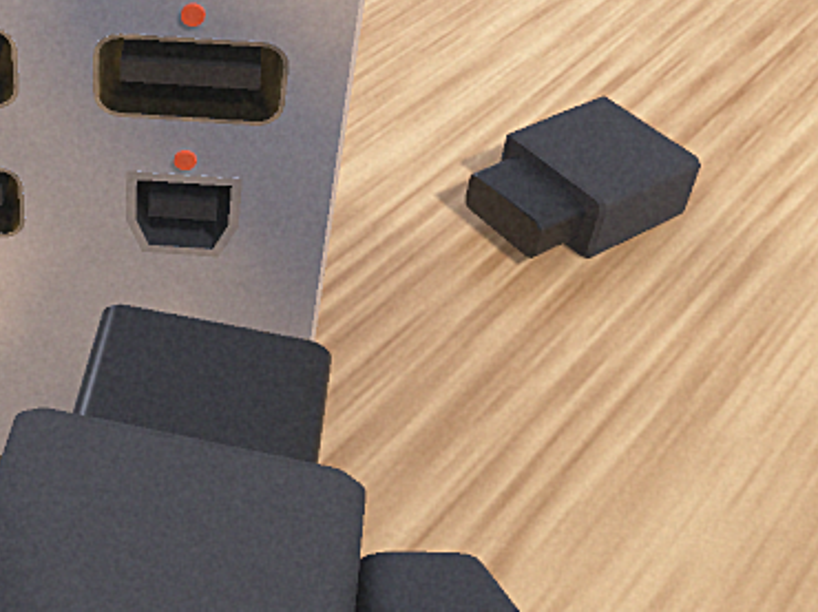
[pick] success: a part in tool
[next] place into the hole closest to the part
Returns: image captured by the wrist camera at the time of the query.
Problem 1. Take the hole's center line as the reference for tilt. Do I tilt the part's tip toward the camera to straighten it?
No.

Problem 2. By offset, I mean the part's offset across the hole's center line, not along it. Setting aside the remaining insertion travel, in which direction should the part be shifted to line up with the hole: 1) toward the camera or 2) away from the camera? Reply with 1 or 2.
1

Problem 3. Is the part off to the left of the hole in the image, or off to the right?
It's off to the right.

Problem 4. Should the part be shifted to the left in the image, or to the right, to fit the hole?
It should be shifted to the left.

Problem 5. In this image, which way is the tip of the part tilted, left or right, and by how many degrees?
Right, 8 degrees
